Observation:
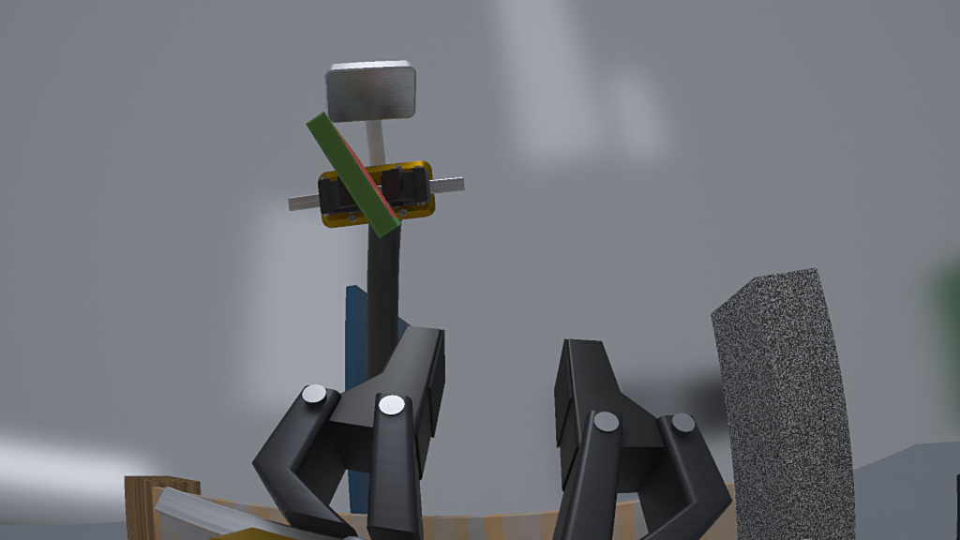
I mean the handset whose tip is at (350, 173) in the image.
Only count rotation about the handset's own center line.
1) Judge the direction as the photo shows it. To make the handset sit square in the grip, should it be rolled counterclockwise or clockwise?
Clockwise
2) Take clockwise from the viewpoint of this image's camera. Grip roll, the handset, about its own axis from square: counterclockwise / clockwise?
Counterclockwise
